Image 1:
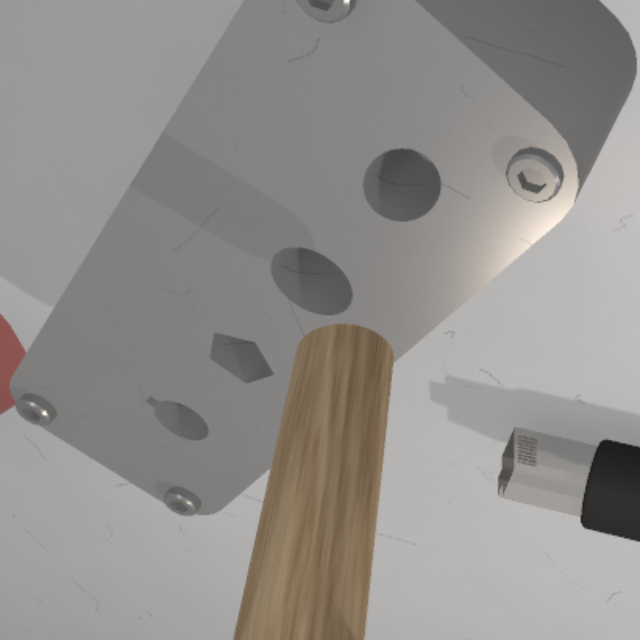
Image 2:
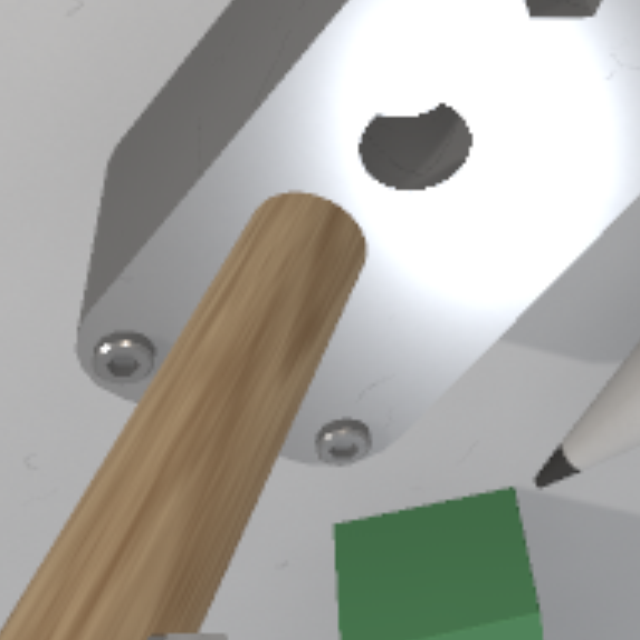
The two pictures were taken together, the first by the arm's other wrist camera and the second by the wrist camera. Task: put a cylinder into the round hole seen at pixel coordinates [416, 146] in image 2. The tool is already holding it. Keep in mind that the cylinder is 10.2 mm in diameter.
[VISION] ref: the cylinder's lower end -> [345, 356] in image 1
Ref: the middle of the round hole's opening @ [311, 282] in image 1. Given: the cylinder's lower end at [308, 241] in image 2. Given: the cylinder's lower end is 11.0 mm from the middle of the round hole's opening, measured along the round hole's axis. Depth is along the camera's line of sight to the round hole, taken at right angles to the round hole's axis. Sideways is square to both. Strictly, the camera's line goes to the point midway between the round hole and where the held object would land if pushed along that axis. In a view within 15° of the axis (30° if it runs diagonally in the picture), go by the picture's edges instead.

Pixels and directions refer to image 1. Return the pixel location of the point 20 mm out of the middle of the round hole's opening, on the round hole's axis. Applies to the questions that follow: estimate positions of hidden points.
[213, 401]

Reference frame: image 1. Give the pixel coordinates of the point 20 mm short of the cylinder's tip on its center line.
[320, 514]

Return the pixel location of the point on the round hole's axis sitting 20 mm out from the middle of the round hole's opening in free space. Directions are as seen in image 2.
[442, 296]

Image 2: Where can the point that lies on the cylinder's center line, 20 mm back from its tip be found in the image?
[213, 422]

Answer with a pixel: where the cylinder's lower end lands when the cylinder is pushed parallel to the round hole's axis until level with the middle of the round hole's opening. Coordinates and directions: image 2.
[304, 161]

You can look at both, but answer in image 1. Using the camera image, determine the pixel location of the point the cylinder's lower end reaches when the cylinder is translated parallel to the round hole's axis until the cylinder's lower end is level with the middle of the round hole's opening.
[389, 293]

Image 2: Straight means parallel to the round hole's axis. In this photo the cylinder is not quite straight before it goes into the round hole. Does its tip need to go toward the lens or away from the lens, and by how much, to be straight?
Toward the lens, 3°

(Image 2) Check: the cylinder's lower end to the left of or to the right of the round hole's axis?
Left

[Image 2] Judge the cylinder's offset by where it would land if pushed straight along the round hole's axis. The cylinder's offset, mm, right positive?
-10.2 mm

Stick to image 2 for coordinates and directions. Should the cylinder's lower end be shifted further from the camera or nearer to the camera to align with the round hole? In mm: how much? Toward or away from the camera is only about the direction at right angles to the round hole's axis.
Nearer, 0.2 mm

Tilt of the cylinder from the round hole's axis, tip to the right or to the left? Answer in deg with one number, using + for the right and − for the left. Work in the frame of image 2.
+20

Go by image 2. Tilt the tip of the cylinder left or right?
Left
